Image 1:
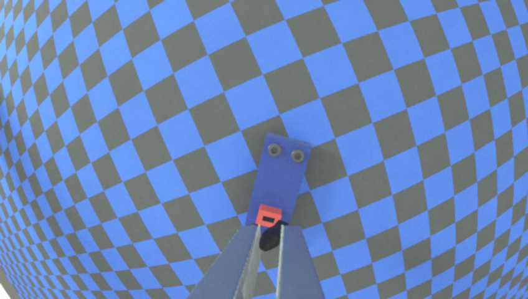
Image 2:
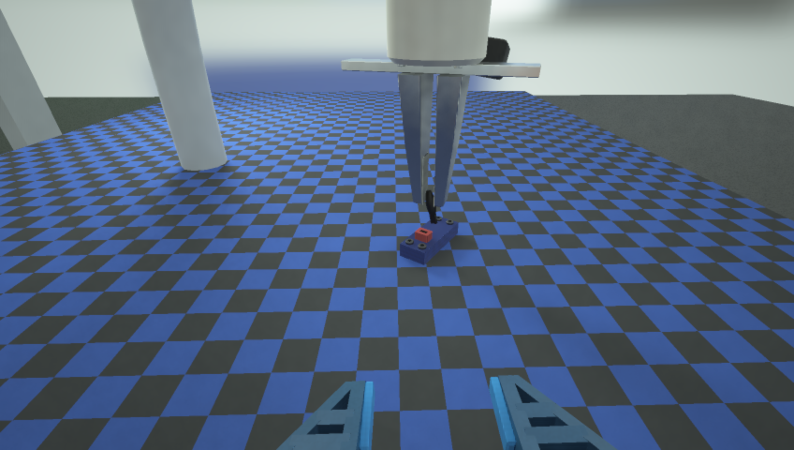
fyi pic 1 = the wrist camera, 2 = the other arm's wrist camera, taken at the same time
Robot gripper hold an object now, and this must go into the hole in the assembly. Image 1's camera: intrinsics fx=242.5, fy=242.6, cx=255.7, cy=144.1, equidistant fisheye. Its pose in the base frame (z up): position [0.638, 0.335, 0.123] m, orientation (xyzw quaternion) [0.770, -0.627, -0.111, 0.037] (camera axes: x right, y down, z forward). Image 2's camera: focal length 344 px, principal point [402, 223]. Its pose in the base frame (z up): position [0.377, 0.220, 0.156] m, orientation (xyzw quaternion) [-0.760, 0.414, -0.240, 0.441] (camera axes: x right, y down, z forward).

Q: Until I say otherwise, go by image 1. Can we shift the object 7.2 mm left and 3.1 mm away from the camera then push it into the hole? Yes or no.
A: No. Tilt the object's rear end 15° right and 7° away from the camera, pivoting on its tip. Then make that move, and guide it straight in.
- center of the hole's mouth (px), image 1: [268, 219]
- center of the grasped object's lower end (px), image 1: [283, 223]
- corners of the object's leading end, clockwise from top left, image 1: [278, 219], [289, 223], [287, 226], [277, 222]
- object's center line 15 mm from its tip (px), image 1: [273, 236]
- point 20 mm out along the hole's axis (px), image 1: [264, 242]
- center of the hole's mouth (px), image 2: [423, 231]
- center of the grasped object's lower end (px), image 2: [434, 223]
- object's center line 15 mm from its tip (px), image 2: [431, 204]
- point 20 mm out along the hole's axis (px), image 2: [424, 208]
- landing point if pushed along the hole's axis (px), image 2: [433, 231]
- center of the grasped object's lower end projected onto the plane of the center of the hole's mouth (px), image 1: [283, 215]
